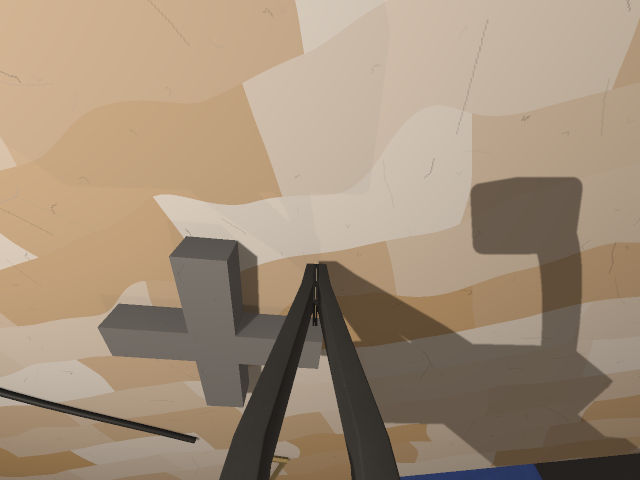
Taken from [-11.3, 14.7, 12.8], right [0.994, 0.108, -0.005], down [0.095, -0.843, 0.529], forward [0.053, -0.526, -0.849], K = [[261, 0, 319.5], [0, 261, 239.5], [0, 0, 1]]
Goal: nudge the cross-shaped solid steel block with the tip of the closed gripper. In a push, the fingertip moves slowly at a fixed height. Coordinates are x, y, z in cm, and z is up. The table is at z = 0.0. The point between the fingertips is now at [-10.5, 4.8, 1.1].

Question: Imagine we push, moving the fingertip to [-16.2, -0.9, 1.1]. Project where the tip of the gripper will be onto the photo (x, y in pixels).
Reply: [224, 334]

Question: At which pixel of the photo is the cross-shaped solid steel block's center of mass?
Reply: [219, 336]

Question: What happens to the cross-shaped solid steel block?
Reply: It slides along with almost no turn.

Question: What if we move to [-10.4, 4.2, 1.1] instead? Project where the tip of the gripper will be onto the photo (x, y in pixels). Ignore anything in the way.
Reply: [315, 285]

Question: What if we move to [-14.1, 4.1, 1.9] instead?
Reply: [251, 290]

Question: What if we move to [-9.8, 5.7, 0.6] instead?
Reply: [330, 260]
